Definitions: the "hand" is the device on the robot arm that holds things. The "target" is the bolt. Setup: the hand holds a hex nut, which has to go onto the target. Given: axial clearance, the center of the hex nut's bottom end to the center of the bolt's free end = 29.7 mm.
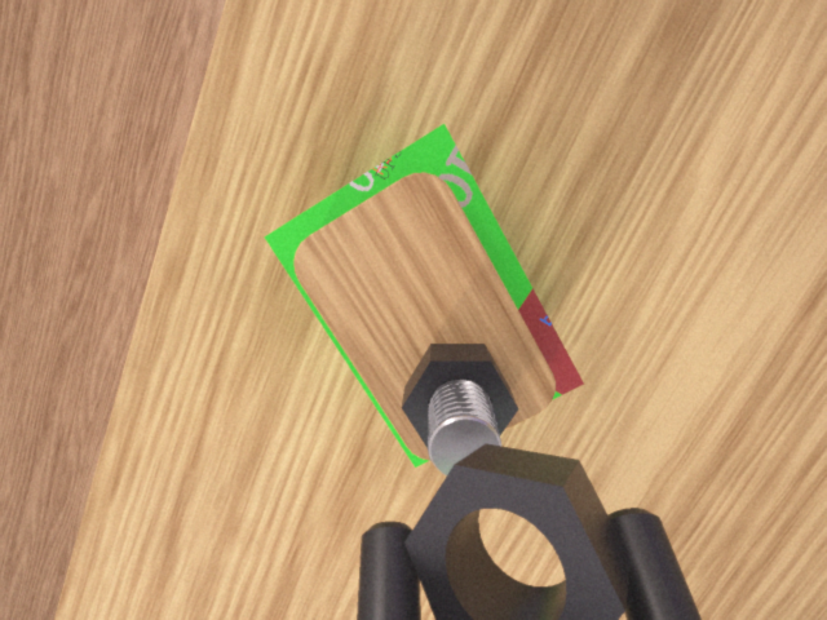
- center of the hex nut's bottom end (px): (527, 531)
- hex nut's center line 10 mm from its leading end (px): (513, 554)
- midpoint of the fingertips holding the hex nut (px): (507, 522)
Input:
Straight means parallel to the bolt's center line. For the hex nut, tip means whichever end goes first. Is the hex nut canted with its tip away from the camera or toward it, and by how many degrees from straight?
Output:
Tip away from the camera, 22°
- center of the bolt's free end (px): (465, 450)
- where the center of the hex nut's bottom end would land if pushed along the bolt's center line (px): (504, 449)
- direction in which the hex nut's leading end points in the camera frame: [0.48, 0.04, 0.88]
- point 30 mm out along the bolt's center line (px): (475, 533)
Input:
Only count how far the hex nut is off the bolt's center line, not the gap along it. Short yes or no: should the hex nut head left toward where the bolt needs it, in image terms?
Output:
Yes
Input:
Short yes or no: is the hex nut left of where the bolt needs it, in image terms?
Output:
No
